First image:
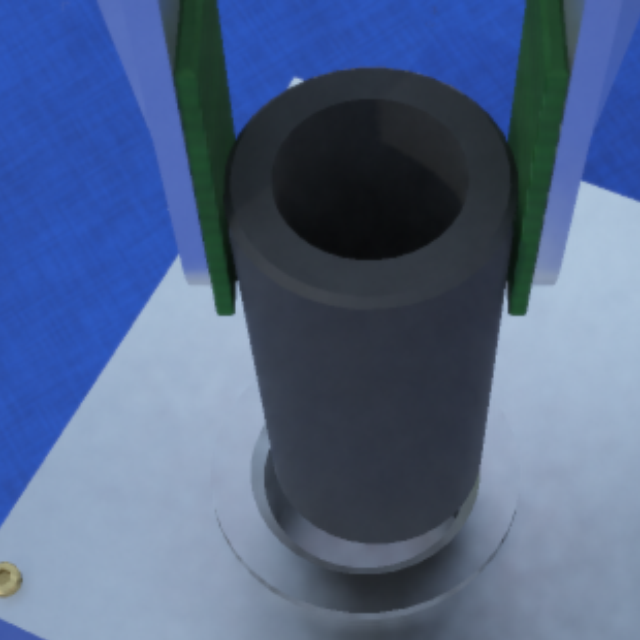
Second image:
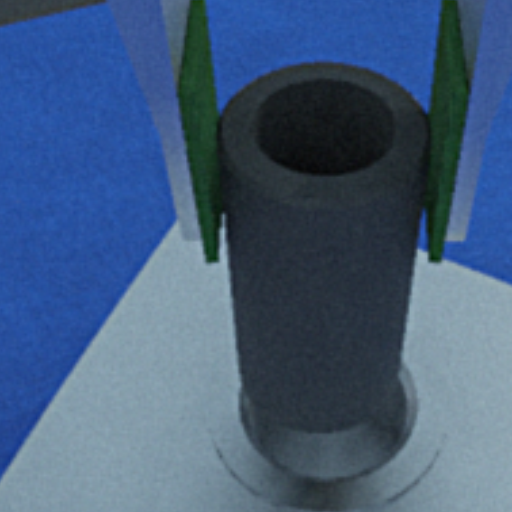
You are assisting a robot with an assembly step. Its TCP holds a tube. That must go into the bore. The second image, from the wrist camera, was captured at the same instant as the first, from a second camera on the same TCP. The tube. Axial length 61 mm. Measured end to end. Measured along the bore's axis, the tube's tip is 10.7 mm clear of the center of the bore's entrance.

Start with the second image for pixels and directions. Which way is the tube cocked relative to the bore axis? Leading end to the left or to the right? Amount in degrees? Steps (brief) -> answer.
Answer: Leading end at (319, 363)
50 mm back along its center line: (323, 180)
If it were straight, that would be at (320, 188)
The difference has a component of 2.8 px to the right
At about 6.68 px/mm, that's 2.8 / 6.68 = 0.4 mm
Its back end leans asin(0.4 / 50) = 0° that way
Answer: 0°
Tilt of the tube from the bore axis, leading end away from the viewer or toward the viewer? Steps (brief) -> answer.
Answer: If it were straight, the tube would be seen about 32° from end-on
It's seen about 34° from end-on
Its back end leans 34 - 32 = 2° away from the viewer, so its leading end points toward the viewer
Answer: Toward
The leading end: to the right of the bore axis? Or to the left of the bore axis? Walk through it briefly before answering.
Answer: Leading end at (319, 363), bore at (328, 400)
Gap along the axis ≈ 10.7 mm
Pushed straight in, it lands at (319, 391)
Its miss has a component of 9.5 px to the left
Scale that way ≈ 5.01 px/mm
Offset = 9.5 / 5.01 = 1.9 mm
Answer: Left
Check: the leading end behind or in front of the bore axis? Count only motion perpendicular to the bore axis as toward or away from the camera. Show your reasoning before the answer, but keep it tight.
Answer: The second image: leading end at (319, 363), bore at (328, 400)
The first image: leading end at (377, 447), bore at (365, 469)
Let g be the gap along the axis, d the offset away from the second image's camera, and s the offset to the right in the second image
s ≈ -1.9 mm
In the second image it looks 7.1 mm out along the axis: 0.49 g + 0.87 d + 0.01 s = 7.1
In the first image it looks 3.1 mm out along the axis: 0.47 g - 0.88 d + 0.03 s = 3.1
Solving: g = 10.7 mm, d = 2.1 mm
Answer: Behind
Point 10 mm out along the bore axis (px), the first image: (364, 437)
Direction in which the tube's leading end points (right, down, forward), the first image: [0.02, 0.38, 0.93]
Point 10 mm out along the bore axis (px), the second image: (329, 374)
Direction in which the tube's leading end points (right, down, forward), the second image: [-0.02, 0.48, 0.88]
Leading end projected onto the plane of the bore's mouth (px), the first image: (377, 481)
